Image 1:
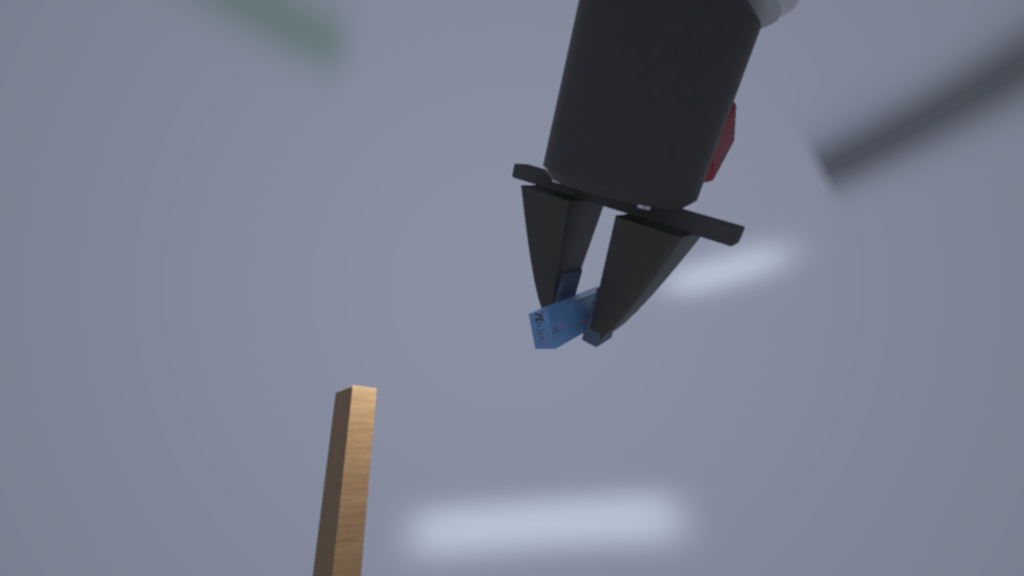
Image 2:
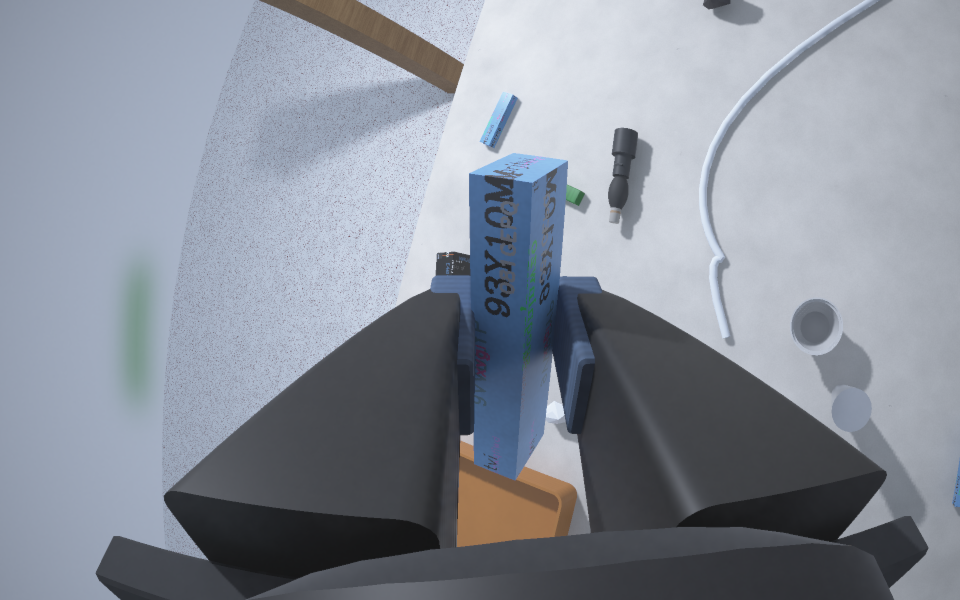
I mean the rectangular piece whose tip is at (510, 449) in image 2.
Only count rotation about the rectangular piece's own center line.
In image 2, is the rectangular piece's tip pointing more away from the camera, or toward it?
away
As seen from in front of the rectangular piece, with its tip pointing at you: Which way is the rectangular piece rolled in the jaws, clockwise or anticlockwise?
anticlockwise
